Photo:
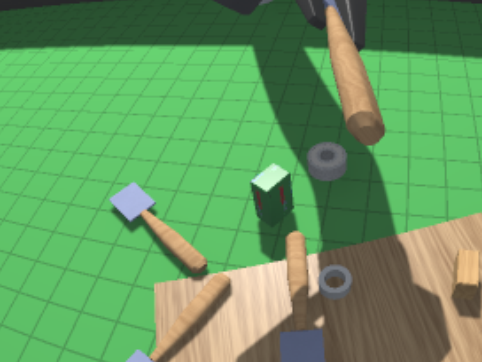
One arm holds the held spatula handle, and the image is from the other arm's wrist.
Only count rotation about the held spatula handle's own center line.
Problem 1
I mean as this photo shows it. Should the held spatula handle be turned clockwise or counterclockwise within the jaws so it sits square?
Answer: counterclockwise

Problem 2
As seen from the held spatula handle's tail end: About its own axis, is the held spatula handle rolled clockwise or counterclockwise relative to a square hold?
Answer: counterclockwise
